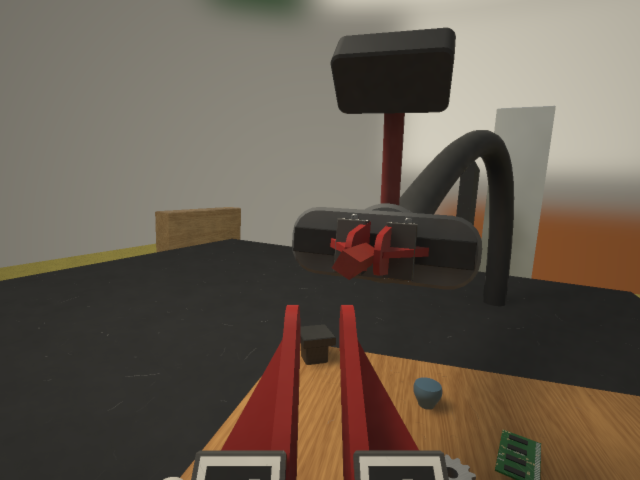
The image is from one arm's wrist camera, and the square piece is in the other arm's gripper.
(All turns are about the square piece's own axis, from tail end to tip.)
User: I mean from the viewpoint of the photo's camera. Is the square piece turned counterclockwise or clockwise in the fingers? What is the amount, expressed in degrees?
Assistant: clockwise, 27.5 degrees
